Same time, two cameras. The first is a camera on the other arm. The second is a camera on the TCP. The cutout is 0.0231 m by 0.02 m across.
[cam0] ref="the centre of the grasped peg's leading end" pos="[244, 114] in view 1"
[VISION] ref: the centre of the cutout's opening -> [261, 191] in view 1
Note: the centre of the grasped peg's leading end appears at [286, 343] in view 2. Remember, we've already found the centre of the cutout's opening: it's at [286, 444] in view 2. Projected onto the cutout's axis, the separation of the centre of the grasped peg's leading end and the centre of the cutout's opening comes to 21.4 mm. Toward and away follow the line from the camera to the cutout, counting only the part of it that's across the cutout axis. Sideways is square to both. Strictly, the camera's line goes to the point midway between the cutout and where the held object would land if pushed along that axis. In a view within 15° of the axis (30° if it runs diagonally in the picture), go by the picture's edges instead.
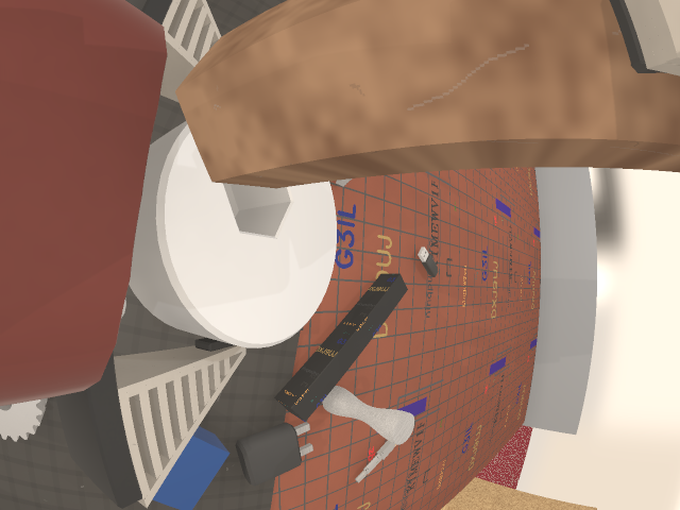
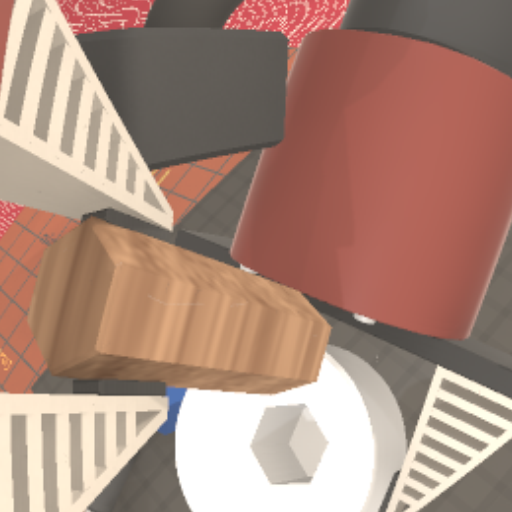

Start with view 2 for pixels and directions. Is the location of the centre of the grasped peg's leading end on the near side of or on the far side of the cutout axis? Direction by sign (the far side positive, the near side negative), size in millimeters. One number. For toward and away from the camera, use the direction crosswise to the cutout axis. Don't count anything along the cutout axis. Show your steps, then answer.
View 2: tip at [286, 343], cutout at [286, 444]
View 1: tip at [244, 114], cutout at [261, 191]
Let g be the gap along the axis, d the offset away from view 2's camera, and s the offset downward in view 2
s ≈ -23.2 mm
In view 2 it looks -1.9 mm out along the axis: 0.51 g + 0.85 d + 0.13 s = -1.9
In view 1 it looks -0.4 mm out along the axis: 0.73 g + 0.02 d + 0.68 s = -0.4
Solving: g = 21.4 mm, d = -11.5 mm
=> -11.5
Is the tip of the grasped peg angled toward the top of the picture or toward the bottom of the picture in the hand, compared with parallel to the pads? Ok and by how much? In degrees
2° down
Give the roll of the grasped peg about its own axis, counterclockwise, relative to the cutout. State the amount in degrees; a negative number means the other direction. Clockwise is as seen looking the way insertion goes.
9
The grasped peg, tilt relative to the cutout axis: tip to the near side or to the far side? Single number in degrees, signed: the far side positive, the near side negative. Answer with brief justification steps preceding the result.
If it were straight, the grasped peg would be seen about 31° from end-on
It's seen about 34° from end-on
Its back end leans 34 - 31 = 3° to the far side, so its tip points to the near side
=> -3
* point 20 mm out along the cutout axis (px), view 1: [335, 176]
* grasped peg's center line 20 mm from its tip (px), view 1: [388, 71]
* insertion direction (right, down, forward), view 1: [-0.86, 0.03, 0.50]
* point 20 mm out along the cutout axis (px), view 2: [240, 448]
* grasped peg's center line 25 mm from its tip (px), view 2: [209, 326]
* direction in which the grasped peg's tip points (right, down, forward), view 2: [0.47, 0.10, 0.88]
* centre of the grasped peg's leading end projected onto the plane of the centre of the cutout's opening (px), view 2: [331, 353]
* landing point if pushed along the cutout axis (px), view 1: [166, 154]
